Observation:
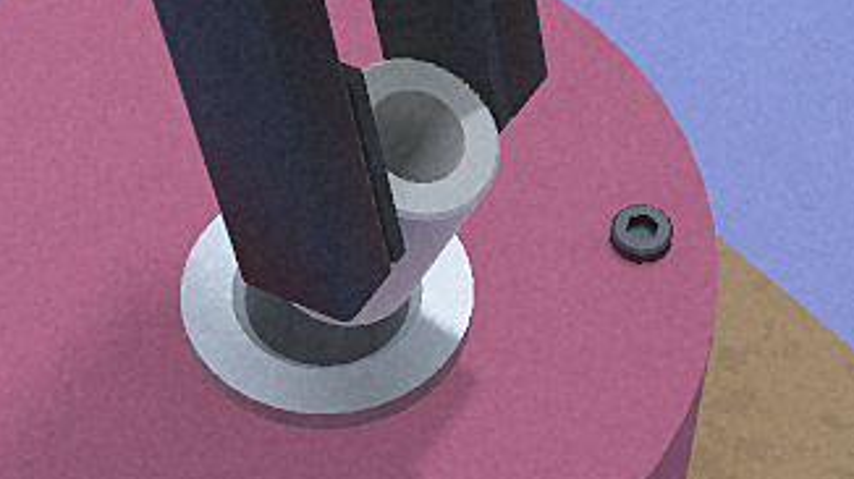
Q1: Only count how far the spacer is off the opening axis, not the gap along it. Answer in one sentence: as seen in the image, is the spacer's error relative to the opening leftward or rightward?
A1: Its error is rightward.
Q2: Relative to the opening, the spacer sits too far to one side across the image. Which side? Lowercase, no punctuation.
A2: right
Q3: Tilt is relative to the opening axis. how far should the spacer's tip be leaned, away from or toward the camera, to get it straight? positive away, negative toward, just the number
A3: -13.1°
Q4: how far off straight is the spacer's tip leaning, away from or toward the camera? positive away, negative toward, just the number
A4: +13.1°
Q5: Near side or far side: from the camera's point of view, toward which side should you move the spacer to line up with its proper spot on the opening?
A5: Far side
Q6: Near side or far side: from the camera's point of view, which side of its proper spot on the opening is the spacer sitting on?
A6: Near side
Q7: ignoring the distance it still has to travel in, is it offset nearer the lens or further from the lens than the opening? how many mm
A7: nearer the lens, 2.7 mm
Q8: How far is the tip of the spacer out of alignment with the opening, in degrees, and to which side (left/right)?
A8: 15.6 degrees, left
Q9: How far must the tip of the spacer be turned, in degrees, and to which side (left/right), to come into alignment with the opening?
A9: 15.6 degrees, right
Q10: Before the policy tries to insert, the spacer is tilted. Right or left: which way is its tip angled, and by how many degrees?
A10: Left, 15.6 degrees
